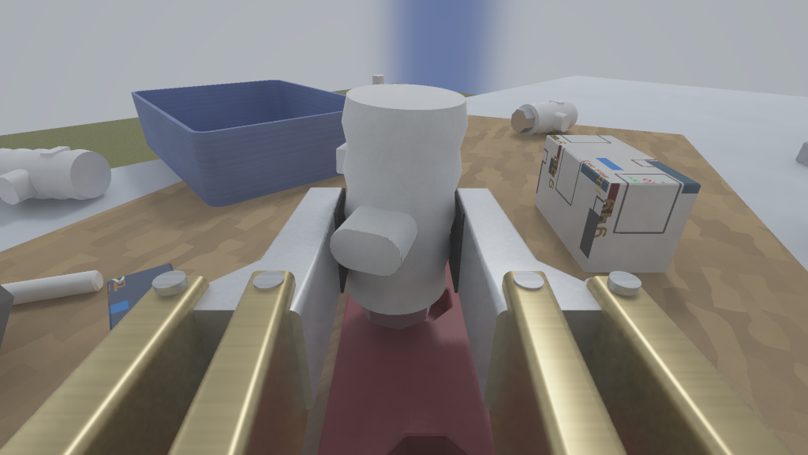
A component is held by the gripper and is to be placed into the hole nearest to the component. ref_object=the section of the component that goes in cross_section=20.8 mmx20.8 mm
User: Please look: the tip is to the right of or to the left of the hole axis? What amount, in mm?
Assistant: 7 mm left
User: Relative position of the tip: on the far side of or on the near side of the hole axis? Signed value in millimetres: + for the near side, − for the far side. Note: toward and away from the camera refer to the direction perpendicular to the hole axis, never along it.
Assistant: 9
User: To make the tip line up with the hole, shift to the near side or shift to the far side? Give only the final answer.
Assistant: Far side
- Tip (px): [395, 304]
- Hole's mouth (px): [417, 297]
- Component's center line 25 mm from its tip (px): [399, 231]
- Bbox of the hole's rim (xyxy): [384, 278, 451, 319]
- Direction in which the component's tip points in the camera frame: [-0.06, 0.87, 0.48]
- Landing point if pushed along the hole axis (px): [395, 316]
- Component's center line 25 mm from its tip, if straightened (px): [395, 230]
